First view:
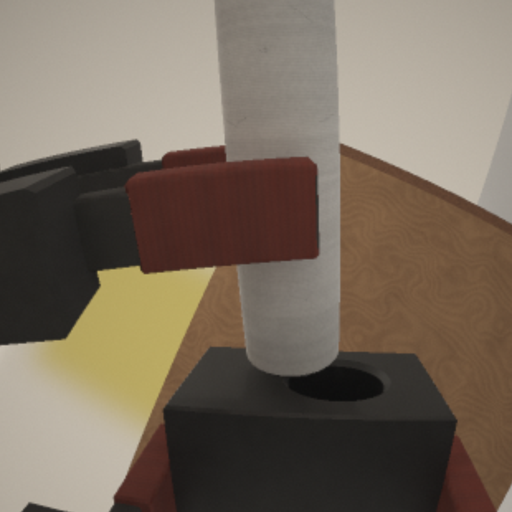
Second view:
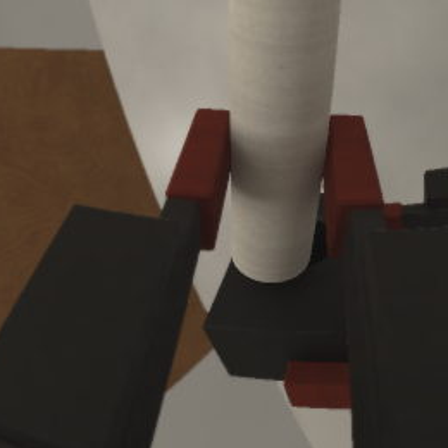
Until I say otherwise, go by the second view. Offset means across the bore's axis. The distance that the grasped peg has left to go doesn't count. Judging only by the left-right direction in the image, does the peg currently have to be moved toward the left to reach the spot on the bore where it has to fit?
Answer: No

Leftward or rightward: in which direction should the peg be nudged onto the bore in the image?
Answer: Rightward

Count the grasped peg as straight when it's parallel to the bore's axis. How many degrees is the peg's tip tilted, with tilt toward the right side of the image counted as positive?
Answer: -13°

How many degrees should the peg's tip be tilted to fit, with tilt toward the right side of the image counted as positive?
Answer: 13°

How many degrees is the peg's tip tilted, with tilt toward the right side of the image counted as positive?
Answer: -13°

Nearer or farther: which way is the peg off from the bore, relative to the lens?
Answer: Nearer

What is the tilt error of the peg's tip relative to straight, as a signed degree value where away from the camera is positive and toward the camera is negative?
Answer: +8°

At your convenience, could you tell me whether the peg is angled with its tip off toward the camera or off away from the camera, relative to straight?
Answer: Away
